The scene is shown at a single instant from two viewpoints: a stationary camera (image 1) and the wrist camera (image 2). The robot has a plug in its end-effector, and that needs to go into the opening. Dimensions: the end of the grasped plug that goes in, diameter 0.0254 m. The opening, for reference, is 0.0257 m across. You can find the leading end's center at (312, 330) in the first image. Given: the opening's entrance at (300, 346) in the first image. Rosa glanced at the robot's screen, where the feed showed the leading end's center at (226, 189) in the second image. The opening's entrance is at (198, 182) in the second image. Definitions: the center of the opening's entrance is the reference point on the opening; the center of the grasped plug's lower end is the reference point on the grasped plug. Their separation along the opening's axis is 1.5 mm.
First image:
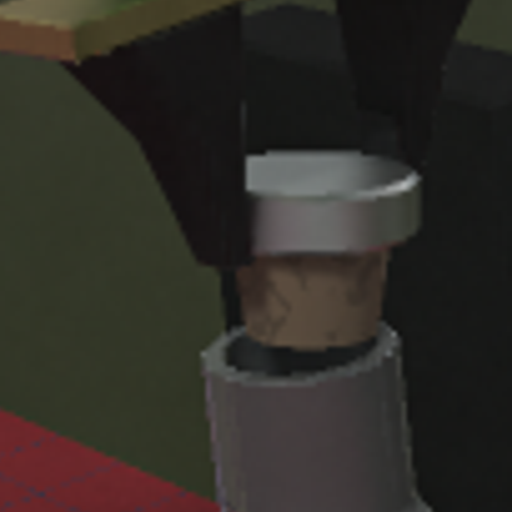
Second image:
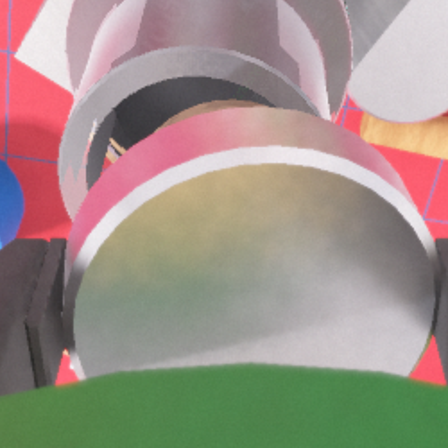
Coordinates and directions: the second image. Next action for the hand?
Swing the plug's rear end 7 degrees left, pivoting on its leading end. Move the plug 3.3 mm left. Then guide it straight in.
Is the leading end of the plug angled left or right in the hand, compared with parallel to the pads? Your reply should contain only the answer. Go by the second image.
Left
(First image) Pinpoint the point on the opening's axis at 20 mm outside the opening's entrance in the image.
(286, 228)
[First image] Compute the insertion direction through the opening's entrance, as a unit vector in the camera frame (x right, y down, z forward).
[0.11, 0.98, 0.14]
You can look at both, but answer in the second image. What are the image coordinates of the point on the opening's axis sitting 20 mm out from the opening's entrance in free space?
(189, 280)
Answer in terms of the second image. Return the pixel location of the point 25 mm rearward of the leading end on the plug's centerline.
(255, 318)
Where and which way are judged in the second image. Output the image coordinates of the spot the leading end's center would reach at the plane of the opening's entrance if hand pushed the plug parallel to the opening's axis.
(226, 182)
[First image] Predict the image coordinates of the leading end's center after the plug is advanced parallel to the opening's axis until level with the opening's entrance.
(313, 339)
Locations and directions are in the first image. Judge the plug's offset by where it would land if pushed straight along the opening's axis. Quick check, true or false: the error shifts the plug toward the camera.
False
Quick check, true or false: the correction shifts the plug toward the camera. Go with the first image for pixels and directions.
True
